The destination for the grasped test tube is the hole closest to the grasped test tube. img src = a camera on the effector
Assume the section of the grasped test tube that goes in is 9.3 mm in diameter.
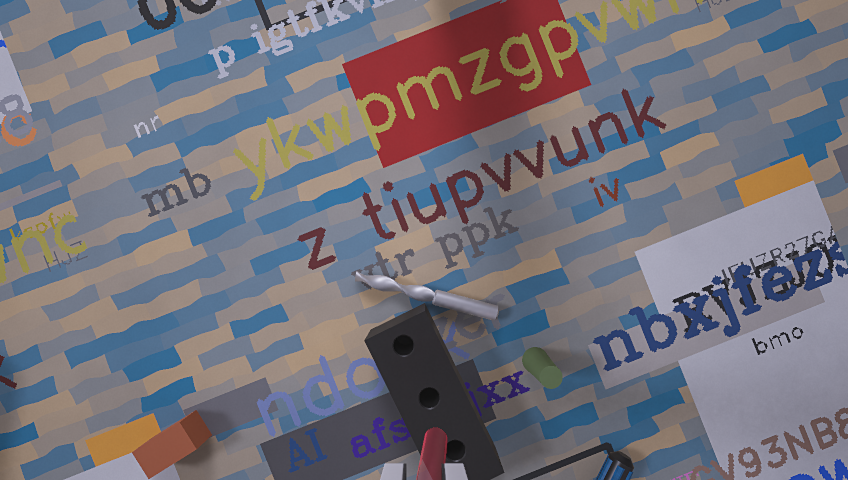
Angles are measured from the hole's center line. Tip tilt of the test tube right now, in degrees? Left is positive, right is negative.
-6.1°

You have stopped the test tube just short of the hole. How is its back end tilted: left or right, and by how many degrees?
Left, 6.1°

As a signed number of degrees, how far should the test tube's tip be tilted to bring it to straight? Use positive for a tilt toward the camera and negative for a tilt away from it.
-3.5°

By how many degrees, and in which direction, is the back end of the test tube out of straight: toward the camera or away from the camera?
3.5°, away from the camera

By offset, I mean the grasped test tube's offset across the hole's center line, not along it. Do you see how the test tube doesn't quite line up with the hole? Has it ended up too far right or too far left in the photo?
It's ended up too far right.

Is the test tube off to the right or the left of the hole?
It's off to the right.

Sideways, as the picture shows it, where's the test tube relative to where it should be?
Too far right
